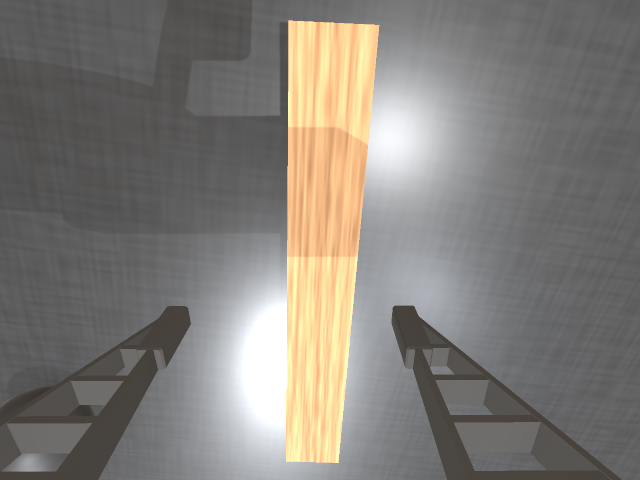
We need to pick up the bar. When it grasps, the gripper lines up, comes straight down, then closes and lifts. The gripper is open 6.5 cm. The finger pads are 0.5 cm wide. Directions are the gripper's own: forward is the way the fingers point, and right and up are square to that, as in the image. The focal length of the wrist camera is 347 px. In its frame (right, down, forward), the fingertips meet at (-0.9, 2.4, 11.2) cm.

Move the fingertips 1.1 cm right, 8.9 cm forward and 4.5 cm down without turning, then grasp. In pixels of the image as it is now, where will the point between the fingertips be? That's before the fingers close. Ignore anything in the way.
(323, 291)

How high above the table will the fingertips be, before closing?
1.6 cm

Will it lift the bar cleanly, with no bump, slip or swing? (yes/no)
yes
